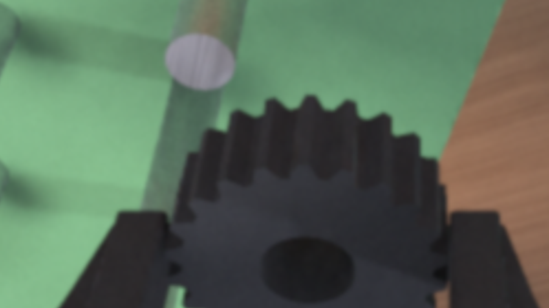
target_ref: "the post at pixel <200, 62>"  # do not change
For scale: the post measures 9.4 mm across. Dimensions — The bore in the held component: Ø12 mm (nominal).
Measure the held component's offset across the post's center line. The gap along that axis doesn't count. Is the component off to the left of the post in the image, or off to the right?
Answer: It's off to the right.

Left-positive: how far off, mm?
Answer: -17.8 mm

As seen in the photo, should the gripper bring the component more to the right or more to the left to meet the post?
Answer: It should bring it more to the left.

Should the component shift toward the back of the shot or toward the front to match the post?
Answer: Toward the front
